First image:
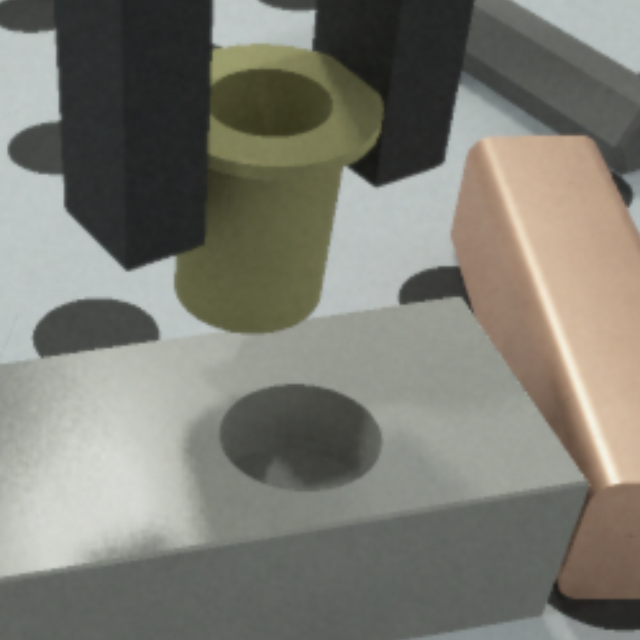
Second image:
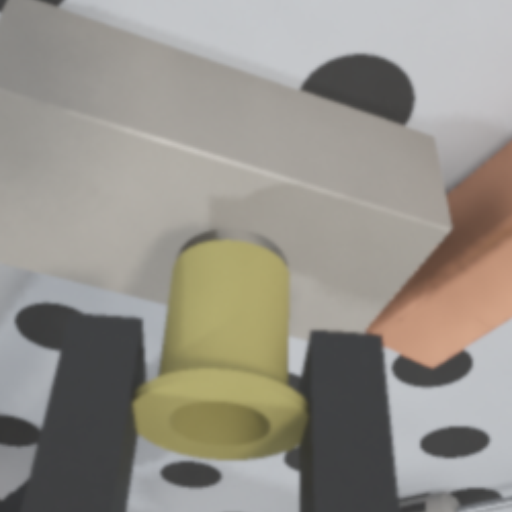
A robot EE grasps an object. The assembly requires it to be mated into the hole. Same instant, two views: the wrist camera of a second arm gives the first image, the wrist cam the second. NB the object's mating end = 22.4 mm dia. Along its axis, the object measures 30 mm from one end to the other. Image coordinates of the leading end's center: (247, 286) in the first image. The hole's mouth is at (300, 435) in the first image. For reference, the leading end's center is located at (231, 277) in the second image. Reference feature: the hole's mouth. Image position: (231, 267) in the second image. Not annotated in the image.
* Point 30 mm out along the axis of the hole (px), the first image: (321, 269)
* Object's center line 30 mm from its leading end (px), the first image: (268, 104)
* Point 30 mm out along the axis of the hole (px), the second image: (223, 382)
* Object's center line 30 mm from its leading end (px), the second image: (219, 422)
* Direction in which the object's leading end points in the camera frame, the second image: [0.05, -0.81, 0.59]
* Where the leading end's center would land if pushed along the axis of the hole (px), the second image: (235, 213)
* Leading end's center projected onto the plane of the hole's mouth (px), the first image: (240, 375)
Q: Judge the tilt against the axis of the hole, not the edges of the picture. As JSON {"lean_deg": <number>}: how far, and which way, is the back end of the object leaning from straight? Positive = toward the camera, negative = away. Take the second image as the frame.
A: {"lean_deg": -4}
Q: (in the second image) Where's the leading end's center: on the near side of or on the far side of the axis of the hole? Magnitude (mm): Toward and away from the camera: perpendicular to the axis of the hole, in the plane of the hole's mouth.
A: Near side, 17 mm
